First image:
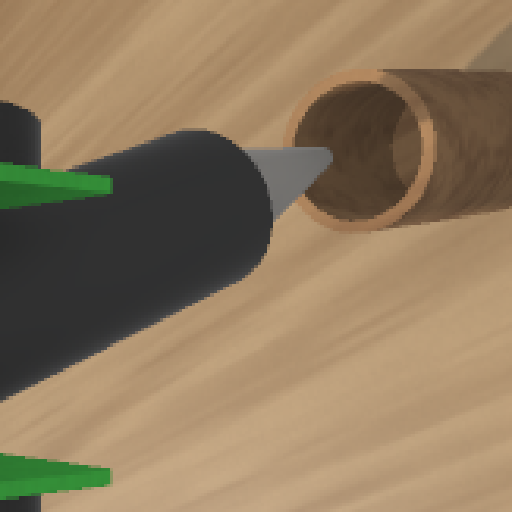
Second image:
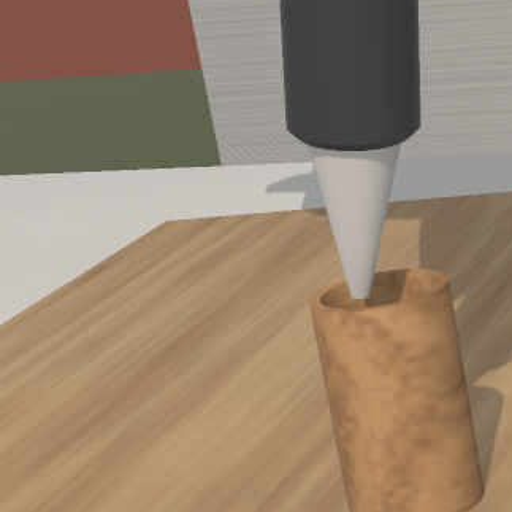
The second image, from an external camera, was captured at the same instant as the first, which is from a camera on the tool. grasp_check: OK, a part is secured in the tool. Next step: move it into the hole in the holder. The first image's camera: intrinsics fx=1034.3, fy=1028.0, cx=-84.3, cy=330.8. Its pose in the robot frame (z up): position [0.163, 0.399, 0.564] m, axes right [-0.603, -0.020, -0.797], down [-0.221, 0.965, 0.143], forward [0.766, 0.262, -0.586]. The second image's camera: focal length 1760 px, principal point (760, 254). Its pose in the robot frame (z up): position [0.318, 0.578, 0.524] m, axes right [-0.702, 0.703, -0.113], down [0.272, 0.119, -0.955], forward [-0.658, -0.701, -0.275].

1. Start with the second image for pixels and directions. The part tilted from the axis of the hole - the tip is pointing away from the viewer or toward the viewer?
away
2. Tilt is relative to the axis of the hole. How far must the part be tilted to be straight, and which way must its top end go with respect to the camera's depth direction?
8 degrees, top end away from the camera
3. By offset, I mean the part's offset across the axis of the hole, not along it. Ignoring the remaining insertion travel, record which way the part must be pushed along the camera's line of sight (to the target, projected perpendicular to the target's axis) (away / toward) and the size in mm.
Away, 2.1 mm
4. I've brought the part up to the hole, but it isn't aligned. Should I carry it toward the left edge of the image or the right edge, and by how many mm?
The right edge, 2.2 mm
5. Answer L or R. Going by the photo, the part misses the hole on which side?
L
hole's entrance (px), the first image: (353, 152)
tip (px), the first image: (323, 157)
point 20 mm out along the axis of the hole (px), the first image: (224, 161)
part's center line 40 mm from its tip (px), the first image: (42, 276)
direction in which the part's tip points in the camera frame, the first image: [0.76, -0.33, 0.56]
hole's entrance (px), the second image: (379, 289)
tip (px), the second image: (360, 295)
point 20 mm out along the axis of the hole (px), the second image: (348, 118)
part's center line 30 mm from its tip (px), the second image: (350, 35)
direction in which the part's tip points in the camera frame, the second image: [-0.05, 0.93, 0.37]
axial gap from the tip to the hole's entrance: 0.3 mm
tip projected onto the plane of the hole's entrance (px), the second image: (360, 298)
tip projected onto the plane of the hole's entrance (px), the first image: (325, 157)
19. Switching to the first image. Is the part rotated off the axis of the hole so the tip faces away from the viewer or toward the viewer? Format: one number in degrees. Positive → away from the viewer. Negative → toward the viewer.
1
